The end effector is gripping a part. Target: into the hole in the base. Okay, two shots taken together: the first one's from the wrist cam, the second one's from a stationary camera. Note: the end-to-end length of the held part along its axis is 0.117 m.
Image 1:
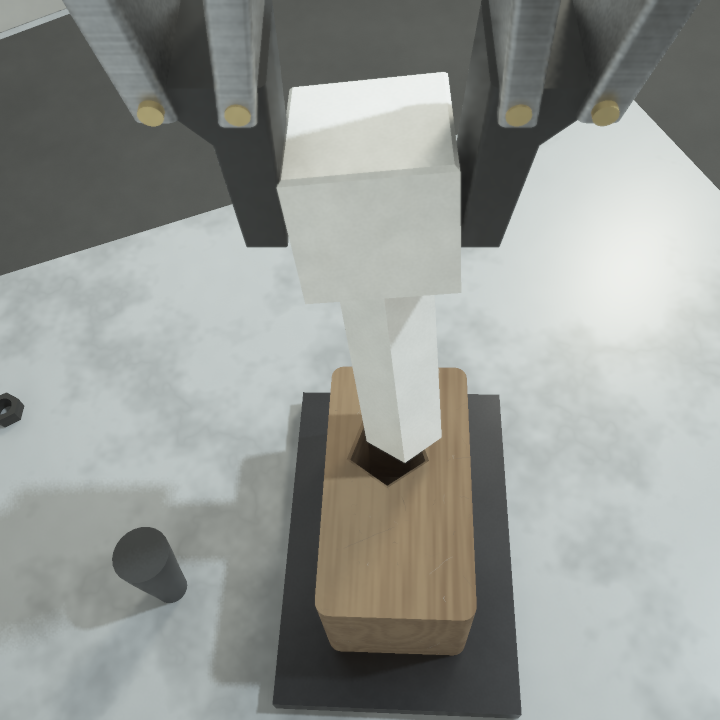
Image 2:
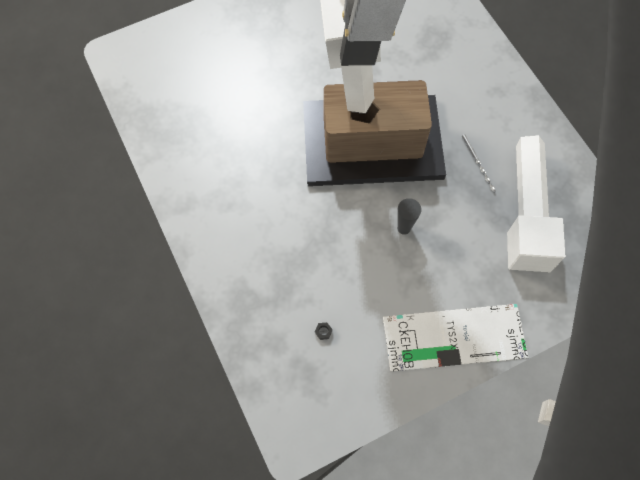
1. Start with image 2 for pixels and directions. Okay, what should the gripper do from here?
Tilt the part's upper end 6 deg to the right and 5 deg away from the viewer, pivoting on its tip. Roll it 2 deg clockwise, as seen from its upper end. Move the part 4.6 mm to the right and 4.7 mm toward the viewer. Then guide it straight in.
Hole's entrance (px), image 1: (387, 448)
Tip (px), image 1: (403, 430)
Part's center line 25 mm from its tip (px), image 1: (398, 385)
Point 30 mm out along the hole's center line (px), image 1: (386, 404)
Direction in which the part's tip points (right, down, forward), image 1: [0.12, 0.63, 0.77]
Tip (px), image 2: (358, 101)
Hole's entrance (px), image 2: (363, 110)
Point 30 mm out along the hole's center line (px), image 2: (365, 89)
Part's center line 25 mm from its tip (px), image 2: (357, 85)
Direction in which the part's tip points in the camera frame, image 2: [0.11, 0.30, 0.95]
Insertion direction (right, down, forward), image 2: [0.01, 0.37, 0.93]
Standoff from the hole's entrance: 6.0 mm
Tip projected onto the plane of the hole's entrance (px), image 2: (358, 105)
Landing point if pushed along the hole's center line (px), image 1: (403, 438)
